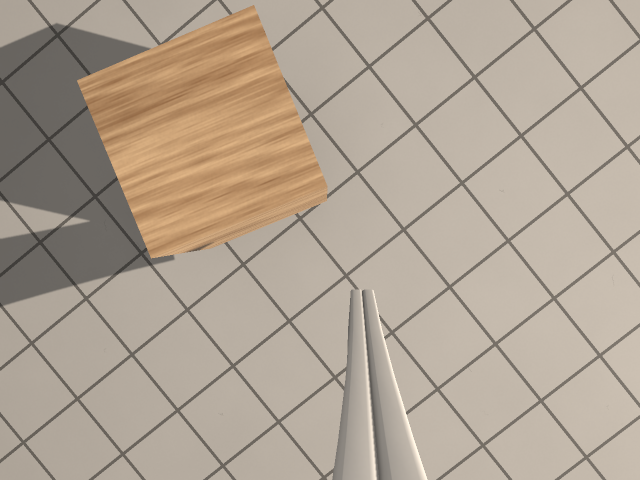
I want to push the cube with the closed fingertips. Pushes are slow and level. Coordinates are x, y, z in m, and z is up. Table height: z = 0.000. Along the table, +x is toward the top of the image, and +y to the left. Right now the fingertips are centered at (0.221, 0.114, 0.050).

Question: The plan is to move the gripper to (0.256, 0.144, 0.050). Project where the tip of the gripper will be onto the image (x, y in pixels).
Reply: (254, 187)

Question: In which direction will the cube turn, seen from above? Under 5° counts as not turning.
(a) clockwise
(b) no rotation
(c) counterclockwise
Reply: b
